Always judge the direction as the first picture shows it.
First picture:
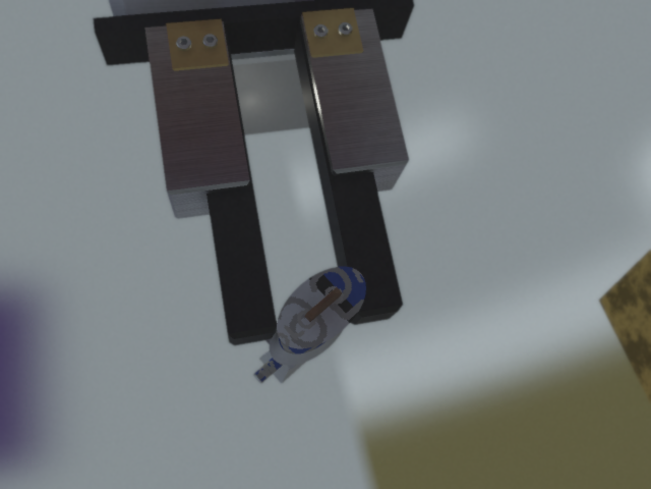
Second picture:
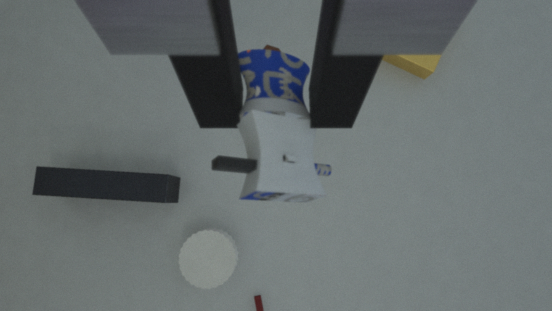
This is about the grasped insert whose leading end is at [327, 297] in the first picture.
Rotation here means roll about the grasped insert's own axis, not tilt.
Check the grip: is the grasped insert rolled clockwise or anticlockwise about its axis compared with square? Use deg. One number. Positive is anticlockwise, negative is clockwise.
32
